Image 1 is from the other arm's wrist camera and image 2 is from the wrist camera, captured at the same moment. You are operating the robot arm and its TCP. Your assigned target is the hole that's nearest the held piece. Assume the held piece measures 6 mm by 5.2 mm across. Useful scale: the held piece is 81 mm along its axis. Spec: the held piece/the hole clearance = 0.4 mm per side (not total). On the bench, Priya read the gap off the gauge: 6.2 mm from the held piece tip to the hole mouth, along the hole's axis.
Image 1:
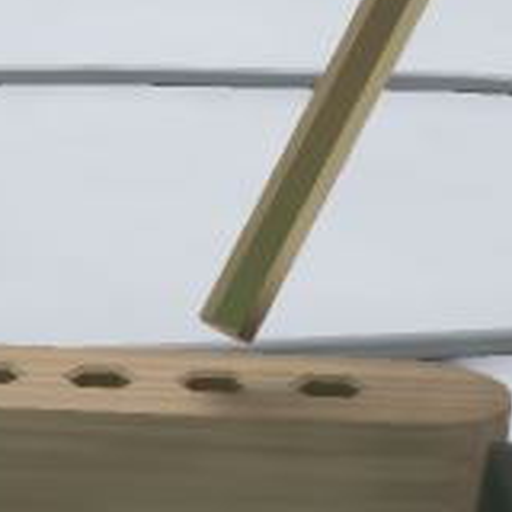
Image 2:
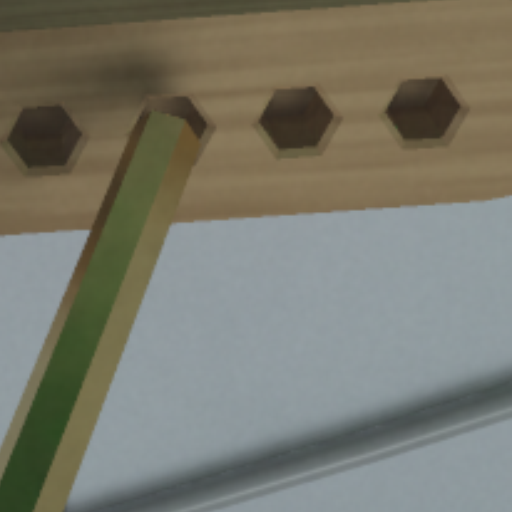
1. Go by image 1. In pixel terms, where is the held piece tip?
(224, 332)
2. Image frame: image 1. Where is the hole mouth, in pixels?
(214, 380)
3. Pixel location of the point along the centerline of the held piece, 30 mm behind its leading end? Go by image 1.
(363, 62)
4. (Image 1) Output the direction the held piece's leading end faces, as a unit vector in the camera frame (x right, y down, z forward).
[-0.45, 0.89, 0.05]
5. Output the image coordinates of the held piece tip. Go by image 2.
(168, 131)
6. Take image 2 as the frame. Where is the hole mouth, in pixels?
(170, 130)
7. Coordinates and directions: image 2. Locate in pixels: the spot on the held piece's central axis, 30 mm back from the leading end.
(51, 427)
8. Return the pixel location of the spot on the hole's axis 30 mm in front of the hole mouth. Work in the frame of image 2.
(217, 312)
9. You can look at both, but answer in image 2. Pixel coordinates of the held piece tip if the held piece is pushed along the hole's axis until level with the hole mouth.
(160, 100)
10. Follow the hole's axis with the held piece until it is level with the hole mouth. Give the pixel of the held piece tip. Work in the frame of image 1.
(221, 390)
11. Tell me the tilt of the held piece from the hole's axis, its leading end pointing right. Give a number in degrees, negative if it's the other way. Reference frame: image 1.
-24.2
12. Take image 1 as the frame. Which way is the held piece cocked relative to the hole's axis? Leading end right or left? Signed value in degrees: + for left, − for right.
24.2
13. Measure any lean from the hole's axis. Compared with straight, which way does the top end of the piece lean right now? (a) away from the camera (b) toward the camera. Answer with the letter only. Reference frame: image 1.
a
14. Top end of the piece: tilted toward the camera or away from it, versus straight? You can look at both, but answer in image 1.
Away
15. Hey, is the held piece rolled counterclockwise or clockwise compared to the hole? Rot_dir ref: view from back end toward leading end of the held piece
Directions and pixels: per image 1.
Clockwise
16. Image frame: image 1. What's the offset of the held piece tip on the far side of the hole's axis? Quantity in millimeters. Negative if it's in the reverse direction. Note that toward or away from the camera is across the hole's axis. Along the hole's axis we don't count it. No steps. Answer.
-3.1
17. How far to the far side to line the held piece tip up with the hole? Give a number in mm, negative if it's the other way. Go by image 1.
3.1
